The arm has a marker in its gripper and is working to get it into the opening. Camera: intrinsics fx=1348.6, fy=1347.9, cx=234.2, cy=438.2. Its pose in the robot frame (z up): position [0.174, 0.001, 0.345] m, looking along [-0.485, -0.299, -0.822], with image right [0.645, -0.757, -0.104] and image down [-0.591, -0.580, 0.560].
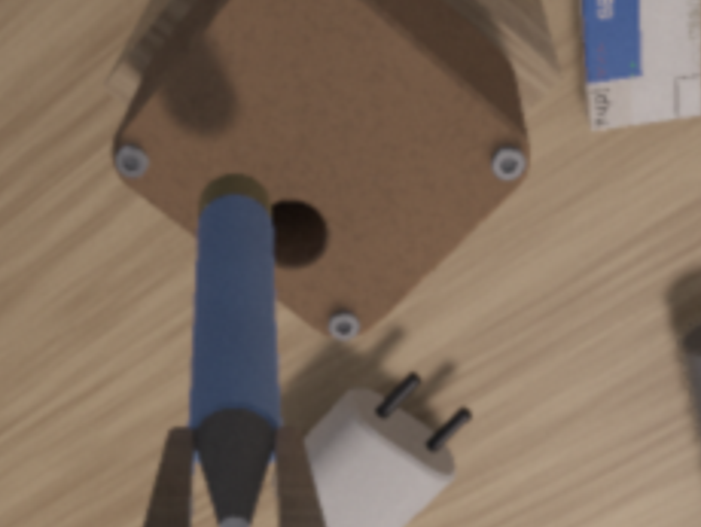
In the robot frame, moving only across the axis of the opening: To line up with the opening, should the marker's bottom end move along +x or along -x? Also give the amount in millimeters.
-x, 2.7 mm
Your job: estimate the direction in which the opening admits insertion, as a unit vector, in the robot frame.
[0.00, 0.00, -1.00]
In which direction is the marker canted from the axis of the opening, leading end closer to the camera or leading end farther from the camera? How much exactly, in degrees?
Closer, 1 deg
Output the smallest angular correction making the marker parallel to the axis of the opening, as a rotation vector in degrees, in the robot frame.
[-6, -2, 0]
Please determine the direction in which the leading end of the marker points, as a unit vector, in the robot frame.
[-0.04, 0.10, -0.99]
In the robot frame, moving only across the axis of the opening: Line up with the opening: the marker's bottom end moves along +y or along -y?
-y
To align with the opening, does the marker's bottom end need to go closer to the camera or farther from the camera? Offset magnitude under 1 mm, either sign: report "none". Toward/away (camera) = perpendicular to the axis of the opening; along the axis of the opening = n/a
Farther
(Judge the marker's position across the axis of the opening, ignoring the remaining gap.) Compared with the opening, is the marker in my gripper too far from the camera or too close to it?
It's too close to the camera.
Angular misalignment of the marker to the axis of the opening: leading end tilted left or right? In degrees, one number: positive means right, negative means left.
-6
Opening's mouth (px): [290, 233]
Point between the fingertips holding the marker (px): [234, 437]
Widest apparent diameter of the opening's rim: 72 px
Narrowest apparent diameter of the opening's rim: 66 px
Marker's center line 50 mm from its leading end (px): [234, 356]
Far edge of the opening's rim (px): [283, 265]
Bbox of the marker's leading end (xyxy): [204, 176, 265, 231]
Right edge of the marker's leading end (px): [264, 208]
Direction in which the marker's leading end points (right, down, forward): [0.00, -0.59, 0.80]
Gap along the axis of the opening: 13.1 mm
